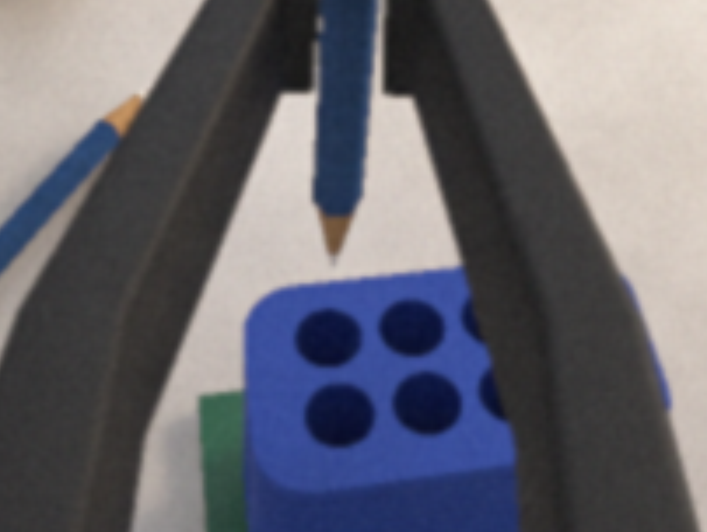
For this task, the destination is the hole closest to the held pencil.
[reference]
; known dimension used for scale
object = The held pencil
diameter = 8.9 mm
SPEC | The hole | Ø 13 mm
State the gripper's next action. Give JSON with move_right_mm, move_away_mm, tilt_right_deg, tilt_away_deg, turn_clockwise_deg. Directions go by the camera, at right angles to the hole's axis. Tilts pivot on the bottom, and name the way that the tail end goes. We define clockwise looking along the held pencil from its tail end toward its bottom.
{"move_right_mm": 0.0, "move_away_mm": 1.0, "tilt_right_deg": 0, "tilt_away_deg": 0, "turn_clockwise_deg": 0}
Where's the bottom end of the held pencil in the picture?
(332,265)
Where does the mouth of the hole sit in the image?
(328,337)
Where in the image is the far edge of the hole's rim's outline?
(330,308)
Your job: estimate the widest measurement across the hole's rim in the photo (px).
69 px
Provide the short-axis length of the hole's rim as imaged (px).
59 px
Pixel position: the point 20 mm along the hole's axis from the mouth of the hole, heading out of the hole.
(332,272)
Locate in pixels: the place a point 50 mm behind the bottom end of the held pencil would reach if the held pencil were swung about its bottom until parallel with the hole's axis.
(344,65)
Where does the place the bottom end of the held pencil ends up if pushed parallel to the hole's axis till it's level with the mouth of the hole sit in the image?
(328,342)
